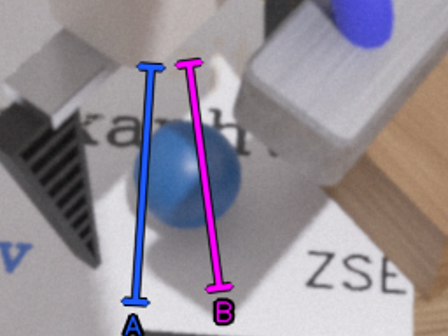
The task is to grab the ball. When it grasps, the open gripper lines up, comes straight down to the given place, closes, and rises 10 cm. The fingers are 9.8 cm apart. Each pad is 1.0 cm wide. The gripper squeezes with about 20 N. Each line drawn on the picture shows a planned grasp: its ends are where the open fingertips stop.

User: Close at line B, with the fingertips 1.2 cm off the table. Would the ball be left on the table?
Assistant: No.
